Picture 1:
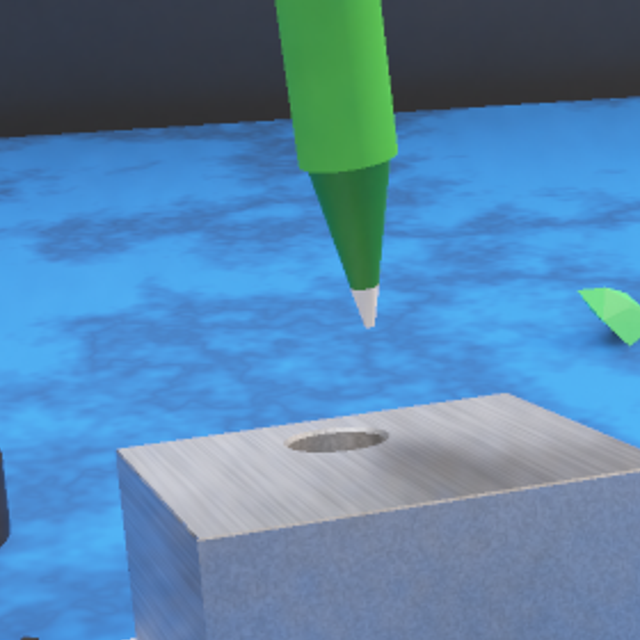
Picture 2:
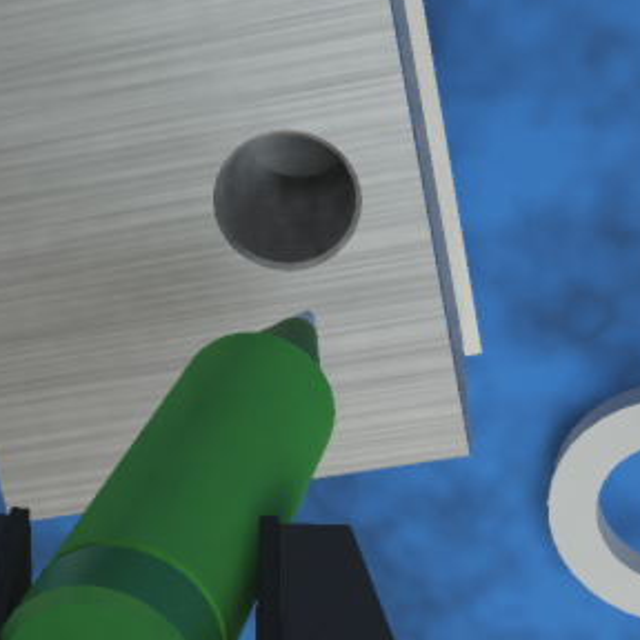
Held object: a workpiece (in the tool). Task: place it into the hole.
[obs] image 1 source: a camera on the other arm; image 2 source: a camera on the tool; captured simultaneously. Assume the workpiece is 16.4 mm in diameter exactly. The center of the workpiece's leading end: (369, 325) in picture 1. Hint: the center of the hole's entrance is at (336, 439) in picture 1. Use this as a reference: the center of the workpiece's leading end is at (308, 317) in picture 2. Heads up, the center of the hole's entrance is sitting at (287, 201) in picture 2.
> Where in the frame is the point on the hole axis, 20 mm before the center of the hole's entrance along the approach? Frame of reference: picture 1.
(328, 324)
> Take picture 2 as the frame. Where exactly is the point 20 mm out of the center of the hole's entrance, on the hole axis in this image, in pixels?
(278, 262)
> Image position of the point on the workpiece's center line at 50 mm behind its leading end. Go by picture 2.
(207, 491)
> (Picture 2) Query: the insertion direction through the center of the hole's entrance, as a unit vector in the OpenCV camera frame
[0.09, -0.45, 0.89]
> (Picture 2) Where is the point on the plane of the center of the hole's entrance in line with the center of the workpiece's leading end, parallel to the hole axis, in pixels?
(314, 258)
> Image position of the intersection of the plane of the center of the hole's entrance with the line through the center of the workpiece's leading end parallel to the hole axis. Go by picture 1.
(376, 430)
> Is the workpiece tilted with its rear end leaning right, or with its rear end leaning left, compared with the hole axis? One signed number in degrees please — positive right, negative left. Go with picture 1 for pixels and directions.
-4
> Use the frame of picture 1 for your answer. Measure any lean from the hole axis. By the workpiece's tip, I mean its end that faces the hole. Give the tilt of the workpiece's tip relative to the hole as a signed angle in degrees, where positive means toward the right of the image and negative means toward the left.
+4°
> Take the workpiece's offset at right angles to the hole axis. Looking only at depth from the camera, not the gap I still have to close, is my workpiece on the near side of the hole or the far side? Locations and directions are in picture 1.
It's on the far side.
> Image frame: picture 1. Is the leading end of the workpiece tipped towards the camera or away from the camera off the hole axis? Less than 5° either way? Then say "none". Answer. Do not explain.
away
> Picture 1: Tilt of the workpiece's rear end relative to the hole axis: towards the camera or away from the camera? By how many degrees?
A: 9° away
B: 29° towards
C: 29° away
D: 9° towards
D
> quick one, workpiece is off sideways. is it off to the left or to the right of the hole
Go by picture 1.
to the right
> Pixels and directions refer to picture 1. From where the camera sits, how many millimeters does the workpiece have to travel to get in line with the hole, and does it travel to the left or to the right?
7.0 mm, to the left
